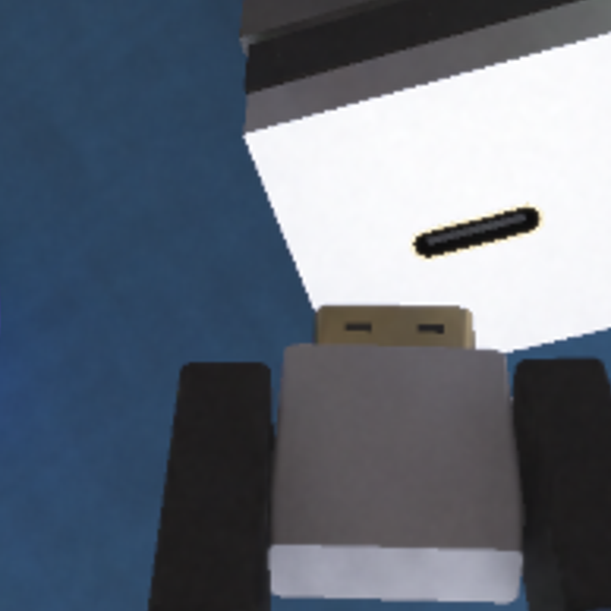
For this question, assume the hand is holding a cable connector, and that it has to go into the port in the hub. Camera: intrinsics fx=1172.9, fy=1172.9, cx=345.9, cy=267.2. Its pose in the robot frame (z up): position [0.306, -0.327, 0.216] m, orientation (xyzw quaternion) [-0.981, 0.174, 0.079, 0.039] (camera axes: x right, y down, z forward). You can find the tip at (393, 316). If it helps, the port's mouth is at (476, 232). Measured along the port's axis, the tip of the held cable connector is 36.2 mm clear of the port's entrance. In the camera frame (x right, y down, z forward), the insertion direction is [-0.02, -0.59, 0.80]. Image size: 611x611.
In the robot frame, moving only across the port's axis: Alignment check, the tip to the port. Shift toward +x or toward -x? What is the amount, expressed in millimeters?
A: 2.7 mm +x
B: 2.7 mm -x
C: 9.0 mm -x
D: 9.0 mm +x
D
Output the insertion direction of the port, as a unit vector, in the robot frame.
[0.07, 0.65, -0.76]
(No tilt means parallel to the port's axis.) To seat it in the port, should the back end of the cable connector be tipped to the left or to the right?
right
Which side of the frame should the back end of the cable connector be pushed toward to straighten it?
Right
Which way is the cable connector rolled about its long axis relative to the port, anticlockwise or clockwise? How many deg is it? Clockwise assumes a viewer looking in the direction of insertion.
16.9 deg clockwise
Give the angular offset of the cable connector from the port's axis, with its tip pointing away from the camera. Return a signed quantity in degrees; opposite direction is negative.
-0.6
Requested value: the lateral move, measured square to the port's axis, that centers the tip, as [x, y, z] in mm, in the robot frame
[9.0, -13.8, -10.9]
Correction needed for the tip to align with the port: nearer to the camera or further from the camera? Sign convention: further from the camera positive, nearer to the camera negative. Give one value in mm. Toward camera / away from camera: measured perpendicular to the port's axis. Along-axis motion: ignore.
15.4
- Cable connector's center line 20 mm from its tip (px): (394, 439)
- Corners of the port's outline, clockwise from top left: (410, 235), (536, 203), (543, 229), (418, 260)
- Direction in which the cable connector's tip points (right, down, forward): [0.03, -0.61, 0.79]
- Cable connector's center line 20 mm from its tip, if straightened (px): (404, 436)
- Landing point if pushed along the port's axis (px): (379, 158)
